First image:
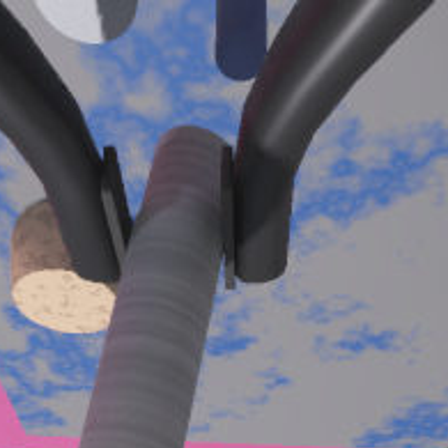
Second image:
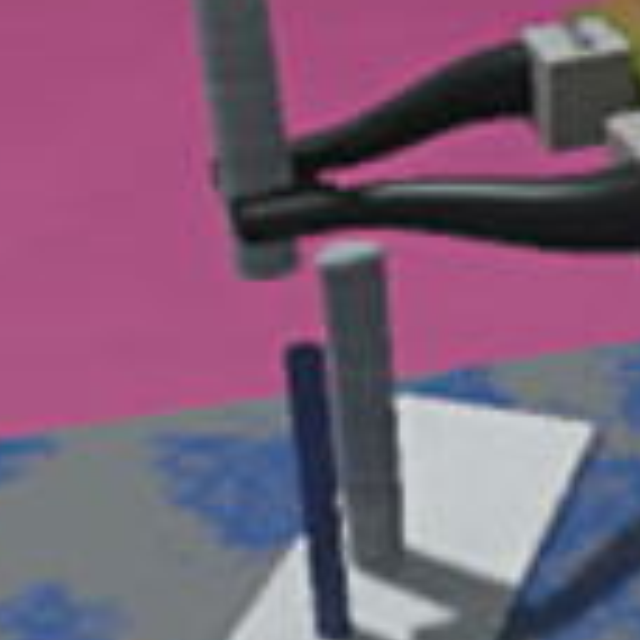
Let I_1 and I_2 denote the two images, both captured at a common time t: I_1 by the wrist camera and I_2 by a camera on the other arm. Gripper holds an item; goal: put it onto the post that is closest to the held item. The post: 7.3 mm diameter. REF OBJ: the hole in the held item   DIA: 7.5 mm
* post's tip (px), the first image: [241, 57]
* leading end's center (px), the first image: [197, 159]
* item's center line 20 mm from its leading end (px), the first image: [169, 281]
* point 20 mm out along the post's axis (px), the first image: [241, 174]
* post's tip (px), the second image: [304, 351]
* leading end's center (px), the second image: [268, 269]
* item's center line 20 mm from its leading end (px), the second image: [252, 158]
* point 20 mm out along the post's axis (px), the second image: [293, 250]
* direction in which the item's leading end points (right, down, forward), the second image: [0.09, 0.93, 0.35]
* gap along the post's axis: 1.4 cm
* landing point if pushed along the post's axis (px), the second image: [276, 338]
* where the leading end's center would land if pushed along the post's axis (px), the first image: [198, 81]
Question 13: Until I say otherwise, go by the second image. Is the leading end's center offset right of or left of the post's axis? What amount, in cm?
left, 0.5 cm
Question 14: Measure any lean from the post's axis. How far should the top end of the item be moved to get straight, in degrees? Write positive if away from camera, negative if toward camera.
-9°
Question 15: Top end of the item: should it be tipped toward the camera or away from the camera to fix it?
toward
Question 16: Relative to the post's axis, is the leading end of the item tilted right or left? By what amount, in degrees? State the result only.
right, 1°
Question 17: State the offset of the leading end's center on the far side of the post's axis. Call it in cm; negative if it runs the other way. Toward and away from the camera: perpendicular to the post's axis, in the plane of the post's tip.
0.6
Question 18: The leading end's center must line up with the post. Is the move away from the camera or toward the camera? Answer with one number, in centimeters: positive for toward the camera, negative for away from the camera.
0.6
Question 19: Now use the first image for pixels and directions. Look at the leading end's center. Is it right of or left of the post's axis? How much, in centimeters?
left, 0.6 cm
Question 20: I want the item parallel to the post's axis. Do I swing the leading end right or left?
left
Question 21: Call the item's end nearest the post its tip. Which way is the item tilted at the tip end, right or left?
Right
